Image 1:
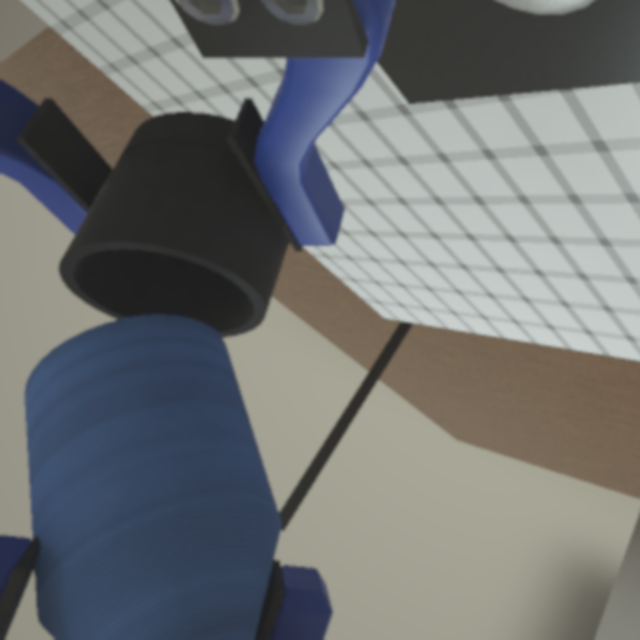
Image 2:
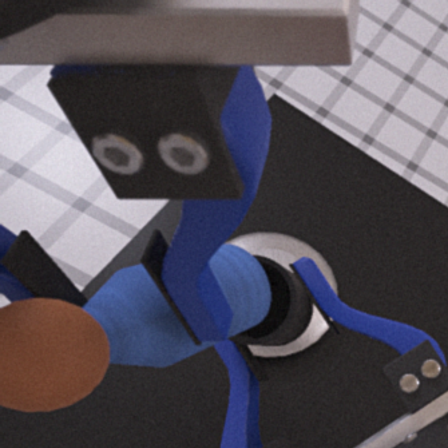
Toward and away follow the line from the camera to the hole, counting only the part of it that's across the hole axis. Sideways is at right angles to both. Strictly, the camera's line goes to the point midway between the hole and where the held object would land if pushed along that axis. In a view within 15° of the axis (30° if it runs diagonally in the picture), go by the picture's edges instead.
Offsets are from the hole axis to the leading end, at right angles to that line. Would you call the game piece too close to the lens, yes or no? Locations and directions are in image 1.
No
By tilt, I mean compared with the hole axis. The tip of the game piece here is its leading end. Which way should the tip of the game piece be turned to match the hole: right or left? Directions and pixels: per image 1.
Right
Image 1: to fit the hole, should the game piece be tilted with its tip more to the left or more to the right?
right
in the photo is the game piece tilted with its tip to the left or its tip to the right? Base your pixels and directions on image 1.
left
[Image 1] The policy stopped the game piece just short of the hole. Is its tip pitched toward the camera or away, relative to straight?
Its tip is pitched away from the camera.
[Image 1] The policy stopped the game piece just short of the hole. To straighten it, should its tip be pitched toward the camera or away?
Its tip should be pitched toward the camera.
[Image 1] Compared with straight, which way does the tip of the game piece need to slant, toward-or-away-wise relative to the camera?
Toward the camera
